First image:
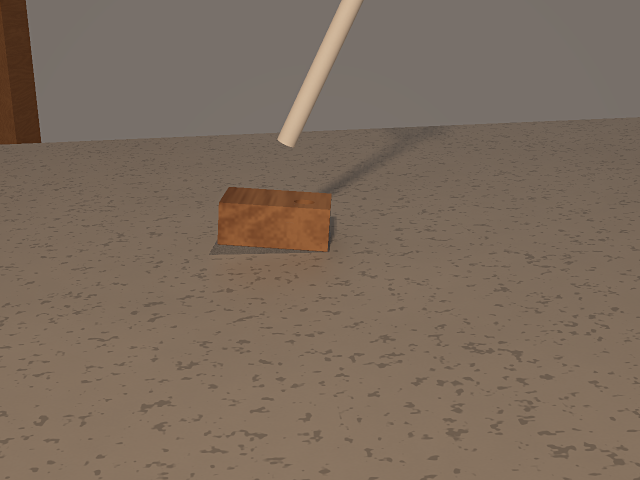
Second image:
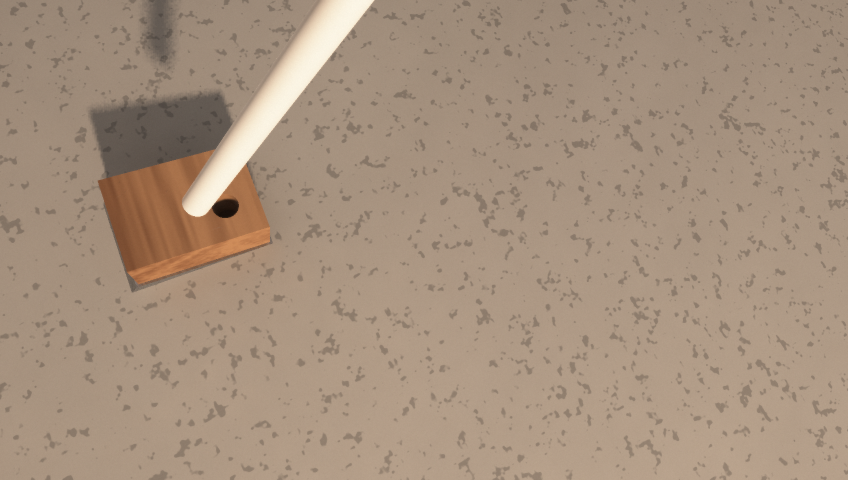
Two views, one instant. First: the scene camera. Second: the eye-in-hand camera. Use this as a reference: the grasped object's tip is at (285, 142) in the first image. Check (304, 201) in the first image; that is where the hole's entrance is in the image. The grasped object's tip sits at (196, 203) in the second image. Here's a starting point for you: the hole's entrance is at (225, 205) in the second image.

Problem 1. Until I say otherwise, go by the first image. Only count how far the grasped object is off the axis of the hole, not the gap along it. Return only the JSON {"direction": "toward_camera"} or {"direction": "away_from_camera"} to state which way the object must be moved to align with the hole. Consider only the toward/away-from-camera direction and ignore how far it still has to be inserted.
{"direction": "away_from_camera"}

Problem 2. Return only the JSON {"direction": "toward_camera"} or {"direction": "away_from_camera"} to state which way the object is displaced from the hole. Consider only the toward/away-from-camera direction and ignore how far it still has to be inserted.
{"direction": "toward_camera"}

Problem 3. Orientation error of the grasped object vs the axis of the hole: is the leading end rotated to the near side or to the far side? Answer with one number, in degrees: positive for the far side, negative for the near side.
+3.8

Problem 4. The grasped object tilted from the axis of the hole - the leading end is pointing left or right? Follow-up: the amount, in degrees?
21.7 degrees left

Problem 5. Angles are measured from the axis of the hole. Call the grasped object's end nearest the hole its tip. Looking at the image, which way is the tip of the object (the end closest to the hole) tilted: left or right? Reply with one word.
left

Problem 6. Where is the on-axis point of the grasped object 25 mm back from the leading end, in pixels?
(309, 92)

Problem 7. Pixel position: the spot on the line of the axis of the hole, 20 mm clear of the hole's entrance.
(306, 159)

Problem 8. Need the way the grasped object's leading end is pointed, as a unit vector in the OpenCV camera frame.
[-0.43, 0.86, 0.28]

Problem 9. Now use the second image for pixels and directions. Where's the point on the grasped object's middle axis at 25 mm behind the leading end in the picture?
(220, 169)

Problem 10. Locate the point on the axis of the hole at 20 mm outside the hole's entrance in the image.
(221, 185)

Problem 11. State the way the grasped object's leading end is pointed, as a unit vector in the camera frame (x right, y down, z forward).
[-0.56, 0.34, 0.75]

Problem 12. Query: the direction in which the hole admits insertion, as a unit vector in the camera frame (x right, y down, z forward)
[-0.23, 0.28, 0.93]

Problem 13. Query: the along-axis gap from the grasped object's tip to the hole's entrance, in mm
28.0

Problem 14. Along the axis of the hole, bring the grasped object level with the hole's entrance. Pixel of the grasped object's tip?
(205, 230)

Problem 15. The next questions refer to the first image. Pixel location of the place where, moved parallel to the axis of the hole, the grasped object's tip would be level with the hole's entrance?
(282, 203)
